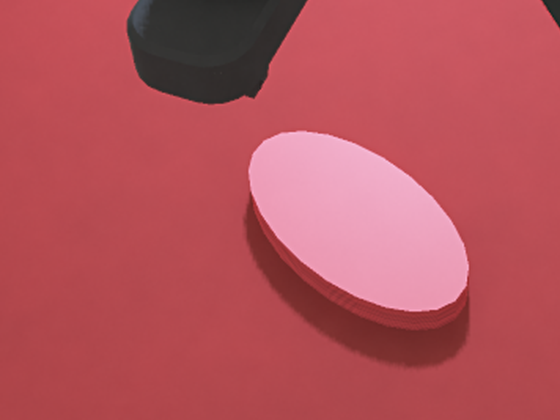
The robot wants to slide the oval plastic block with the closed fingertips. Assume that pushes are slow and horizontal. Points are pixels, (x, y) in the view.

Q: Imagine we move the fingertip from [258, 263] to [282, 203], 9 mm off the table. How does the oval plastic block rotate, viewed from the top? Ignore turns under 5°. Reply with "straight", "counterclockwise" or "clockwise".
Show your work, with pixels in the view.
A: In the view, it goes mostly up.
The center of mass is at [356, 227].
The push's line passes left of the center of mass.
Pushing up, left of the center of mass, turns it clockwise.
Answer: clockwise
